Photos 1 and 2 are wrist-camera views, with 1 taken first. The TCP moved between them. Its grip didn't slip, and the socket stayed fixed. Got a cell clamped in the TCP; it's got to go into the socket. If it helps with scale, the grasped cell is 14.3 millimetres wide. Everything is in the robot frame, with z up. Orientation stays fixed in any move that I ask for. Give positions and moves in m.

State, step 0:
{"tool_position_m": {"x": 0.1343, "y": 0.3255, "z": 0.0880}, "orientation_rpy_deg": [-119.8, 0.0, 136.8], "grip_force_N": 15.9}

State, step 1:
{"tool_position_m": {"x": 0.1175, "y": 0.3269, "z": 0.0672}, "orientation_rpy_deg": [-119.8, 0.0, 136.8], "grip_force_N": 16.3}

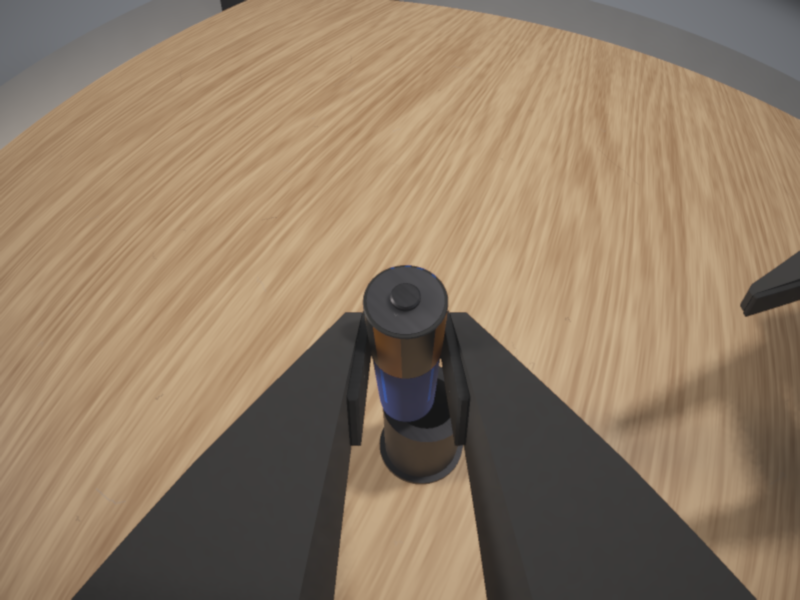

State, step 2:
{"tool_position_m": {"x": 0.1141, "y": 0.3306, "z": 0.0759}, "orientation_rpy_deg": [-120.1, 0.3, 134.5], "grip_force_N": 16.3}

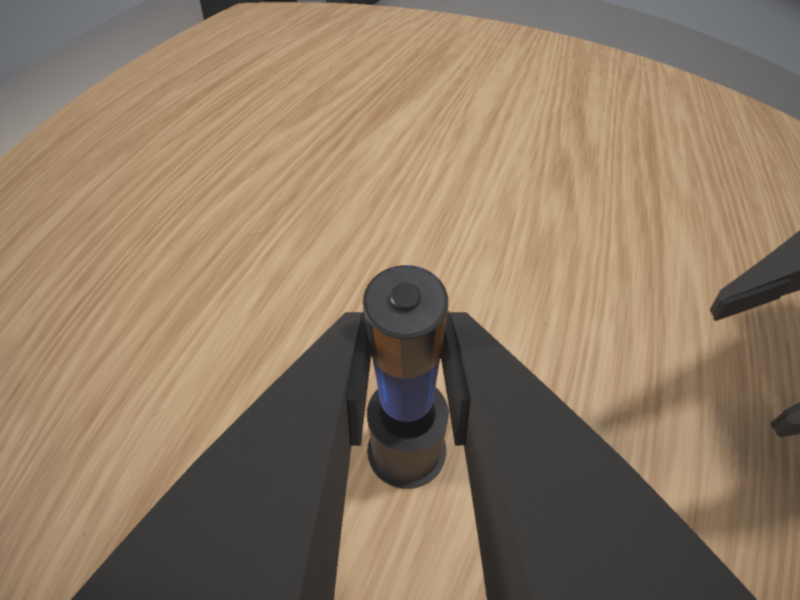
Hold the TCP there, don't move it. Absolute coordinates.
{"x": 0.1141, "y": 0.3306, "z": 0.0759}
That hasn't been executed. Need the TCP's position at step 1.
{"x": 0.1175, "y": 0.3269, "z": 0.0672}
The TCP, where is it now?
{"x": 0.1141, "y": 0.3306, "z": 0.0759}
